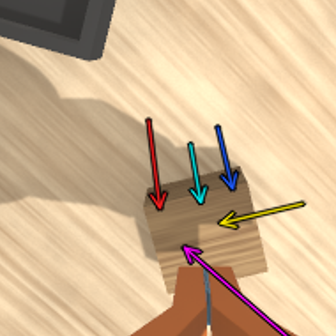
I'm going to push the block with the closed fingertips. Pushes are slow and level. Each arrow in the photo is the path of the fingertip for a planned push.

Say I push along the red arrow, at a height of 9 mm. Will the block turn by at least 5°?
Yes
